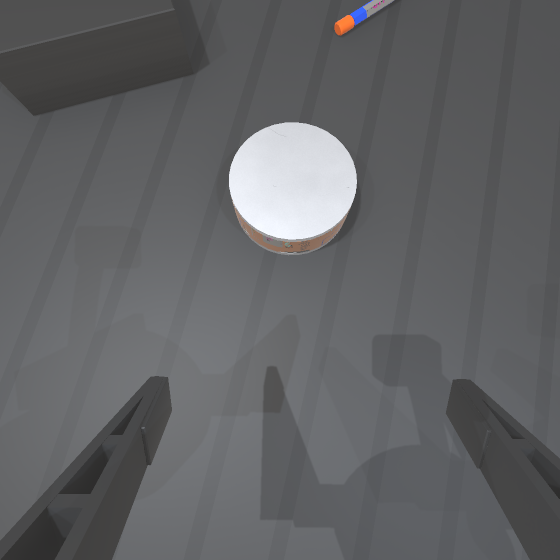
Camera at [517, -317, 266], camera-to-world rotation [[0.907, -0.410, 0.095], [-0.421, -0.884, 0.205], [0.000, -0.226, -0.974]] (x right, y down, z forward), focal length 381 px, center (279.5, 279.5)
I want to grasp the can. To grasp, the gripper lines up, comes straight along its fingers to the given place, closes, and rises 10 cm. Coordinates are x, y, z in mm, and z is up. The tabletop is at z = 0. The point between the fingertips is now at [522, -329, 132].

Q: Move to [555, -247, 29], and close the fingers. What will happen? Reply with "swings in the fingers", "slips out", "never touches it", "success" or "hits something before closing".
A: slips out
